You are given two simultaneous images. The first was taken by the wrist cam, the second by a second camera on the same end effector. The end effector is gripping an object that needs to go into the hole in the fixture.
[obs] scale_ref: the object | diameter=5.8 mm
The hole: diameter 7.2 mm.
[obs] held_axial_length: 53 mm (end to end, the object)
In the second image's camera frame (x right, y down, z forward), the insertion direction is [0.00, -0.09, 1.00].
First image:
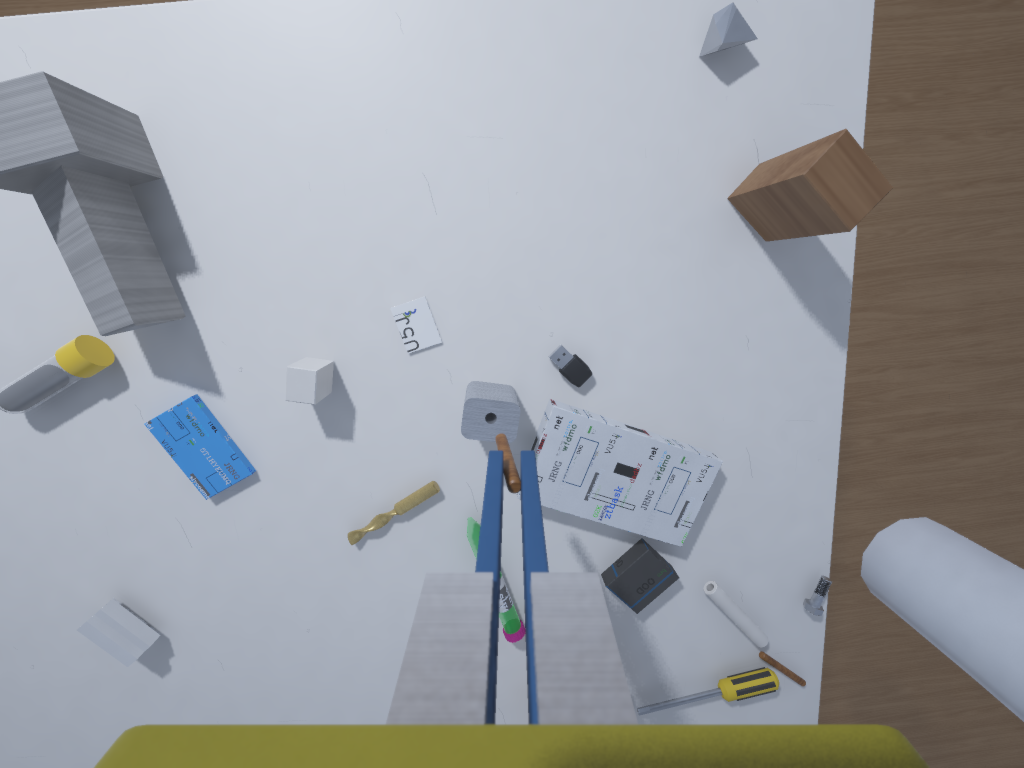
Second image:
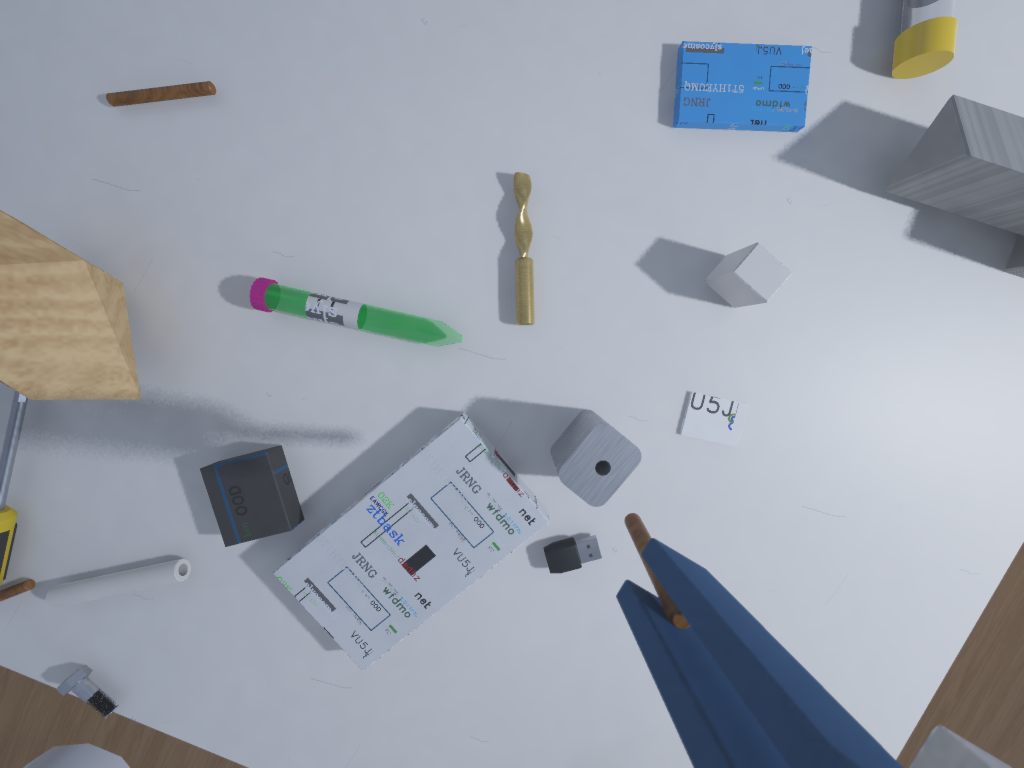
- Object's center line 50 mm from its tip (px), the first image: [514, 483]
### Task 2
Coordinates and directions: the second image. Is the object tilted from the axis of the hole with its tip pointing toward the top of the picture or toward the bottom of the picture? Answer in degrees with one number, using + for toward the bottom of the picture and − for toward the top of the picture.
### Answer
-3
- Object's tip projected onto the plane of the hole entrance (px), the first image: [498, 411]
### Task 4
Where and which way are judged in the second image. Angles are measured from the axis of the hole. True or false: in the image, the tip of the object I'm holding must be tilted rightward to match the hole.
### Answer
False
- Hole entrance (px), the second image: [603, 468]
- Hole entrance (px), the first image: [491, 418]
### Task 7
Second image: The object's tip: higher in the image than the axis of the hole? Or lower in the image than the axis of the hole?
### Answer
Lower
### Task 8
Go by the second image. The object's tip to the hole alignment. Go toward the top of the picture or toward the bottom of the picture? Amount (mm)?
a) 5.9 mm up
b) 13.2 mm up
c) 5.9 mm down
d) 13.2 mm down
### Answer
a
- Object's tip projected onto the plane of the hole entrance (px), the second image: [605, 480]
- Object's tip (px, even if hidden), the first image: [500, 438]
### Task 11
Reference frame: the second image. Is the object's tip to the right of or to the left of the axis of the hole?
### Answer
Right
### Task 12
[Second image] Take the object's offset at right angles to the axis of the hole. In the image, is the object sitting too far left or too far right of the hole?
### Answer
Right
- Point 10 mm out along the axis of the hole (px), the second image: [607, 474]
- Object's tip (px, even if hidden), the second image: [632, 519]
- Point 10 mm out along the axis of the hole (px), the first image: [491, 423]
